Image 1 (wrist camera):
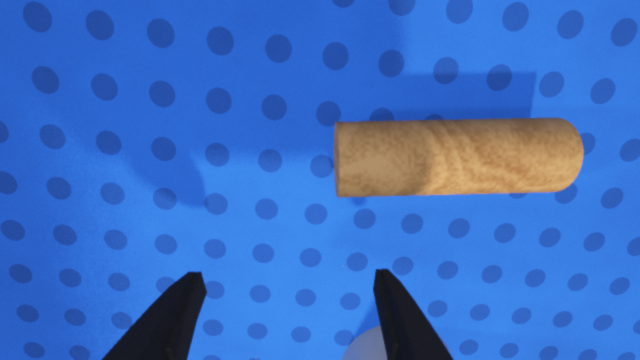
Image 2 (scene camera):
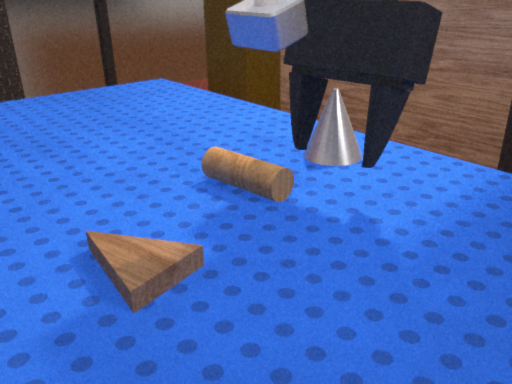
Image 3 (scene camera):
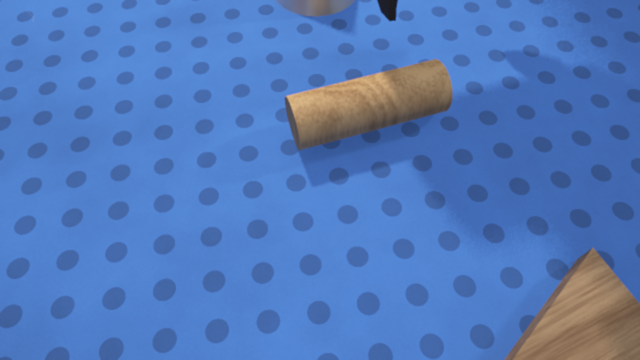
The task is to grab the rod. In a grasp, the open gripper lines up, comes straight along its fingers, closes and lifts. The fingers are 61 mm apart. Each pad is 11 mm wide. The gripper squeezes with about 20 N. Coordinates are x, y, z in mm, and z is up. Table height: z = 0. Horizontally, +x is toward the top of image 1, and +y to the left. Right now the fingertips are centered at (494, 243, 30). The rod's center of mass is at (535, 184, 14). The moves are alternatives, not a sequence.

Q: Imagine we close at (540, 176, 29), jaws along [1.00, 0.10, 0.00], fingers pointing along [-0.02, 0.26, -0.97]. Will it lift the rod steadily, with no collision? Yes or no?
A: No

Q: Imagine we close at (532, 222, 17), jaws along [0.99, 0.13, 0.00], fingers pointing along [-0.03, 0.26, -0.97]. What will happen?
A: It's held firmly, and lifts cleanly.

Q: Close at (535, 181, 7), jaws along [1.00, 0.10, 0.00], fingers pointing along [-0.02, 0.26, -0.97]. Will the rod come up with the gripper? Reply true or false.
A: true

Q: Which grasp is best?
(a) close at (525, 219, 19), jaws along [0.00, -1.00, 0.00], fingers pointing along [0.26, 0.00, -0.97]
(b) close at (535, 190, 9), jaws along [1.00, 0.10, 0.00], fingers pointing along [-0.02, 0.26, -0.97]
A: (b)

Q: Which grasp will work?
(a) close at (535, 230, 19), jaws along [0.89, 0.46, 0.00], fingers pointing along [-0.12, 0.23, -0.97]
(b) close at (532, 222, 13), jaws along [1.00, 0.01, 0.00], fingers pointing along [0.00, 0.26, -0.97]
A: (b)

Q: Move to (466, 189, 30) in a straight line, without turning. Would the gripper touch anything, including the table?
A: No

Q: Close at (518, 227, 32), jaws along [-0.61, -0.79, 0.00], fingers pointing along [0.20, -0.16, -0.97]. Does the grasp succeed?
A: No.

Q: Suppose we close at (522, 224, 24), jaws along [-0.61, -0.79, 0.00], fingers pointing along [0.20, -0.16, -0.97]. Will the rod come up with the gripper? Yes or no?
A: No

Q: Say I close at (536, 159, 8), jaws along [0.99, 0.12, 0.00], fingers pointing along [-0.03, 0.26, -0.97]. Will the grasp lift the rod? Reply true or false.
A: true

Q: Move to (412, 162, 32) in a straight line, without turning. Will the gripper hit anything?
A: Yes.

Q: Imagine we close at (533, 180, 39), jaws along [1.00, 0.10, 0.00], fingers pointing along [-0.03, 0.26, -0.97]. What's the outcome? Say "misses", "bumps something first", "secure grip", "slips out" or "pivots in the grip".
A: misses

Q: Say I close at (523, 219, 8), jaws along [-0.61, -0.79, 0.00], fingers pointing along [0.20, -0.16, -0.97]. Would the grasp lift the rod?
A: No.

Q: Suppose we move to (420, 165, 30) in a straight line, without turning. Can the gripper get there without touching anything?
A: No.
